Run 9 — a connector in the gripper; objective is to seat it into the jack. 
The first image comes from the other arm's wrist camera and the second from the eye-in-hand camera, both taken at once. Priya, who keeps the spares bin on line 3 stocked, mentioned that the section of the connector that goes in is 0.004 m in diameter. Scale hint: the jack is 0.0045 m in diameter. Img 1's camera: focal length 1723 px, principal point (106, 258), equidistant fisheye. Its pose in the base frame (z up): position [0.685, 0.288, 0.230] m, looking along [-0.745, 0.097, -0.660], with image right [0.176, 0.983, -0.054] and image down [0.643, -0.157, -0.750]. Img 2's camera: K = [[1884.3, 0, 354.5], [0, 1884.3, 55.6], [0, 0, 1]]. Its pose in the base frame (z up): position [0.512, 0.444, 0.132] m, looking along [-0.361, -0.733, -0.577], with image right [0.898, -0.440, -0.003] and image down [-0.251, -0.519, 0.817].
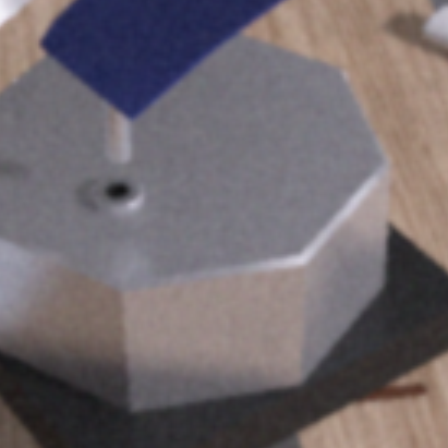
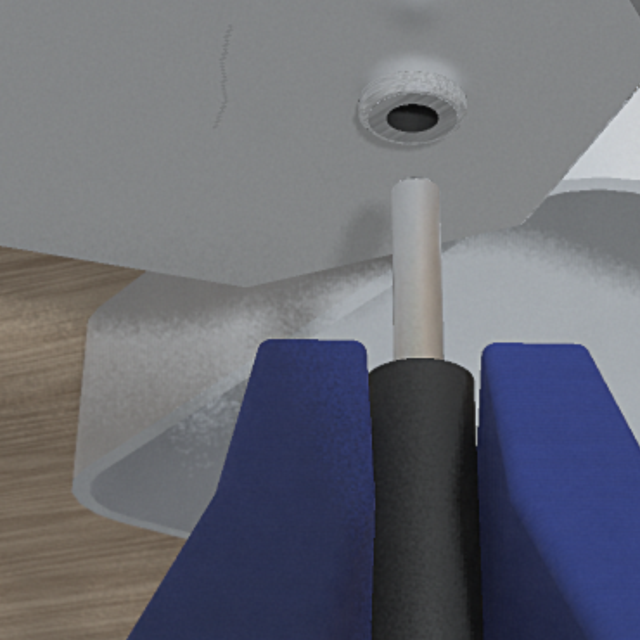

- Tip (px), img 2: (415, 184)
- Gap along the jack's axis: 0.007 m
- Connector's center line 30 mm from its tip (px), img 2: (421, 530)
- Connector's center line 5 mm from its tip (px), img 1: (117, 135)
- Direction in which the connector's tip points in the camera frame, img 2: [0.00, -0.82, 0.58]
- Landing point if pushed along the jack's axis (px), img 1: (121, 191)
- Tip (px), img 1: (119, 159)
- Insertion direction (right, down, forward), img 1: [0.05, 0.75, 0.66]
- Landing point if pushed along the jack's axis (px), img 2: (414, 113)
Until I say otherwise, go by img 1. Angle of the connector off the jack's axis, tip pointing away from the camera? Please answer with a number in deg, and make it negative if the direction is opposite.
0
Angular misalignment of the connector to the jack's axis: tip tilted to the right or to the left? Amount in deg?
0°
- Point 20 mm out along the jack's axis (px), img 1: (111, 97)
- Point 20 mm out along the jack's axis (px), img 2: (416, 327)
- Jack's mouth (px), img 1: (117, 190)
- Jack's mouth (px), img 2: (412, 118)
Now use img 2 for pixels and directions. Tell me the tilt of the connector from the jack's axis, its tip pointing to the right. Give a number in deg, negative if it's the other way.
0
